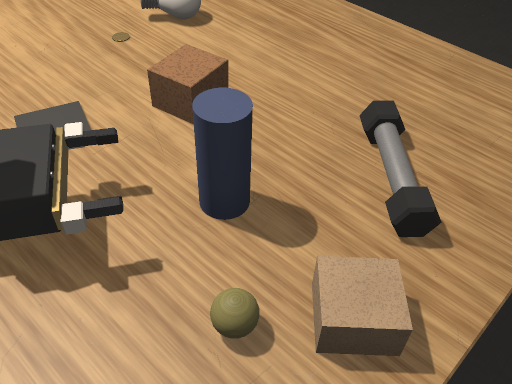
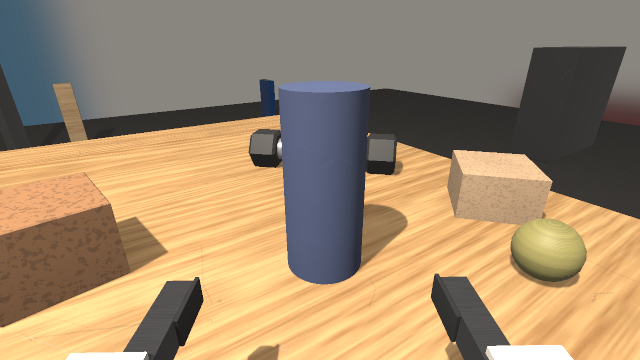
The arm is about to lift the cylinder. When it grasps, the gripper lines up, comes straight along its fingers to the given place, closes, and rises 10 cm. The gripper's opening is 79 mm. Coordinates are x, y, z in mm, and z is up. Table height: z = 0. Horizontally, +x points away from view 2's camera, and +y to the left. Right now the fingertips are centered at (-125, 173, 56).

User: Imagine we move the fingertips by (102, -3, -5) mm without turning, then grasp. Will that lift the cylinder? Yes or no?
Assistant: Yes

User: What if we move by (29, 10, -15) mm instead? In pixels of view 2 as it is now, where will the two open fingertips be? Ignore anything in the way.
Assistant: (207, 270) and (385, 267)

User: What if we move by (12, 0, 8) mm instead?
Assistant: (209, 248) and (425, 245)

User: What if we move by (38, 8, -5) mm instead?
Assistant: (215, 237) and (387, 235)

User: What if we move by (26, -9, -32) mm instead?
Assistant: (252, 303) and (425, 300)
